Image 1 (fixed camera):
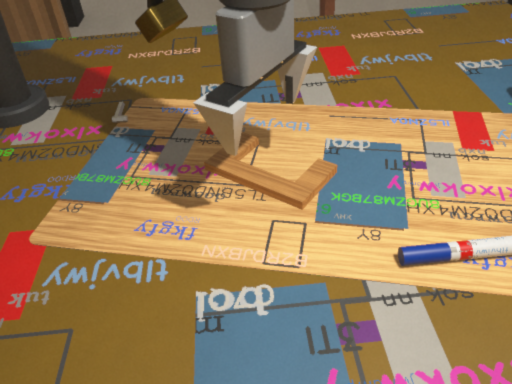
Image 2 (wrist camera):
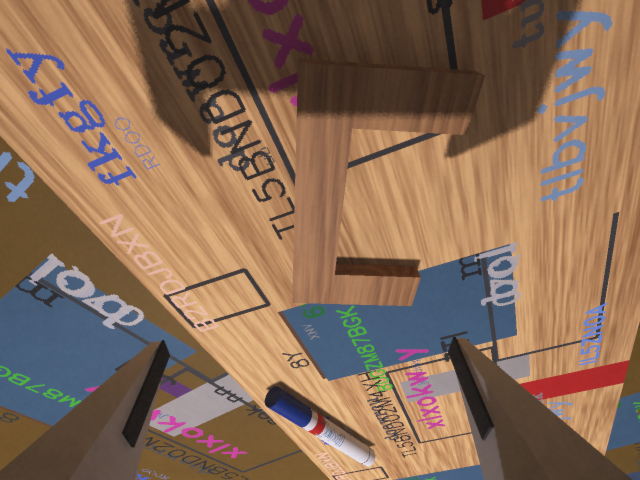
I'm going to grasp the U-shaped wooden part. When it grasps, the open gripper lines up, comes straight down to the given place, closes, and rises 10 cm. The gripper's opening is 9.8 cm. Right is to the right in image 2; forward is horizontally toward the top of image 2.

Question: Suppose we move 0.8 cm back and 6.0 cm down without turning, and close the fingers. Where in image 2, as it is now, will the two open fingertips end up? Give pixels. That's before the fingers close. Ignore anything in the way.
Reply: (212, 257) and (406, 256)

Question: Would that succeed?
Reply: No.

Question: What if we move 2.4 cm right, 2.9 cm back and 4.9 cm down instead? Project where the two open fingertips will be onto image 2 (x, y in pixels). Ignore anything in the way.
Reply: (262, 302) and (451, 300)

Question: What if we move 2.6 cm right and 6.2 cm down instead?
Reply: (263, 240) and (459, 239)

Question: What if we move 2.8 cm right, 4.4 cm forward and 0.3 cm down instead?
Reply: (231, 236) and (581, 235)

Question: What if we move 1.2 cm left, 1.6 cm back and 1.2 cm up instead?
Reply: (133, 406) and (417, 402)

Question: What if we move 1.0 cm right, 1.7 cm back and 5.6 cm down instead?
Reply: (235, 275) and (425, 273)

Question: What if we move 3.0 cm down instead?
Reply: (192, 286) and (426, 284)
